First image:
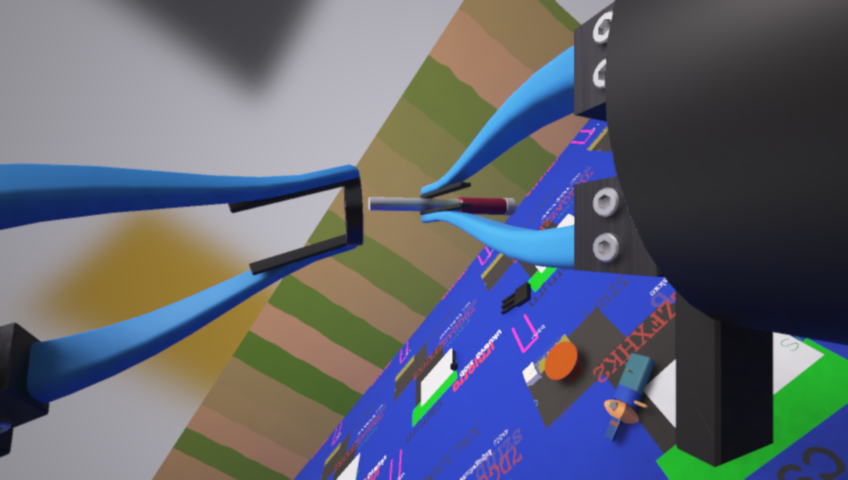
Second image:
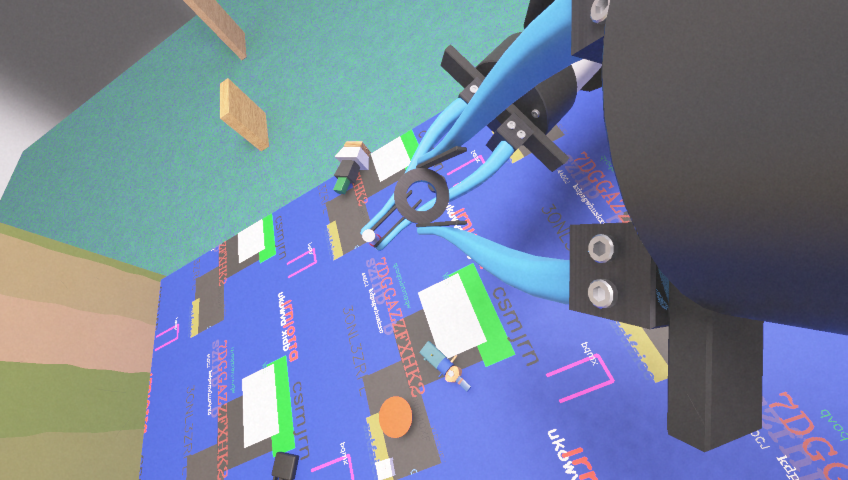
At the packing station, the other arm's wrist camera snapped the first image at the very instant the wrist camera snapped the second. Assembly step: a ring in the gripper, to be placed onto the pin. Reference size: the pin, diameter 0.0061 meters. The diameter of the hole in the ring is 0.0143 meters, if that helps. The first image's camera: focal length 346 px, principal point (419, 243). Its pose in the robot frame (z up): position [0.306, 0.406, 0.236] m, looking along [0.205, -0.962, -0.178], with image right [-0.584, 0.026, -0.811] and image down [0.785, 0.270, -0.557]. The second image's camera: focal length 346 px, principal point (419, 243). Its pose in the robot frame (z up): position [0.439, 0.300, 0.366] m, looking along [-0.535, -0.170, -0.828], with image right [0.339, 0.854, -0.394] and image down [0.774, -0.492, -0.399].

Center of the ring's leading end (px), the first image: (360, 209)
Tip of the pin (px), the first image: (369, 203)
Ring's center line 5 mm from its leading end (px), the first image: (346, 210)
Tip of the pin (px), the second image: (368, 235)
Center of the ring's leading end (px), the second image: (421, 197)
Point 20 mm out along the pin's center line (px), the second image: (364, 232)
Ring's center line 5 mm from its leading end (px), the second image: (421, 195)
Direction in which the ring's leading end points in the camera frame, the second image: [-0.05, -0.02, 1.00]
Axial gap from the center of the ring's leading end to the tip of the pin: 7 mm
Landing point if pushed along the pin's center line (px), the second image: (420, 199)
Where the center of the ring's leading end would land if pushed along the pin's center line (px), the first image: (380, 209)

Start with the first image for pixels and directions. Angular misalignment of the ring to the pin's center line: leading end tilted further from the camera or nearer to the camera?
Nearer

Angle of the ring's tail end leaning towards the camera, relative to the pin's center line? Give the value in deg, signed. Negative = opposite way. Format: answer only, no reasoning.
-3

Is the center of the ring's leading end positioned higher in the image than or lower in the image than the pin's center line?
Lower

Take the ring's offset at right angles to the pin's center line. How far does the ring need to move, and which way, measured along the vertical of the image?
2 mm toward the top

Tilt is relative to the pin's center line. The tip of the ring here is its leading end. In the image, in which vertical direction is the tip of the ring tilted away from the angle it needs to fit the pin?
Up

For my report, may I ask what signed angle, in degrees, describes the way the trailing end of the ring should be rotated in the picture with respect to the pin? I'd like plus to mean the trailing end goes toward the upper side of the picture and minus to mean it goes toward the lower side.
+3°

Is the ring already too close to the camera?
Yes

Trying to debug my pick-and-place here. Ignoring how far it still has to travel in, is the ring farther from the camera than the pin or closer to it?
Closer
